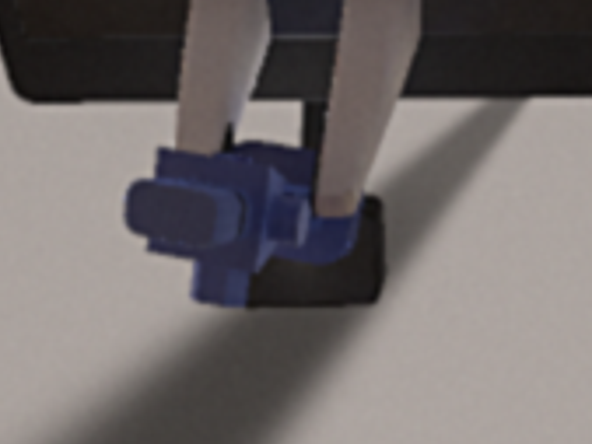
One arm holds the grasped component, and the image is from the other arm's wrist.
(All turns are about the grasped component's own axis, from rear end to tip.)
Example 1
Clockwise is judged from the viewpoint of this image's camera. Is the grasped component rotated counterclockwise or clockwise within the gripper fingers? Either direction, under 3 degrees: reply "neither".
Clockwise
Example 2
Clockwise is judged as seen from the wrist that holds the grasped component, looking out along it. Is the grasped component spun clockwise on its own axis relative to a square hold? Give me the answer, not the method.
No
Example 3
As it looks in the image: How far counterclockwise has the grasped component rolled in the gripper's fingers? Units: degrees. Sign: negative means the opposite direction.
-11
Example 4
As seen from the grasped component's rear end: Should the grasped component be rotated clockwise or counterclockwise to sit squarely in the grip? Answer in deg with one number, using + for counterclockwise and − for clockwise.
-11
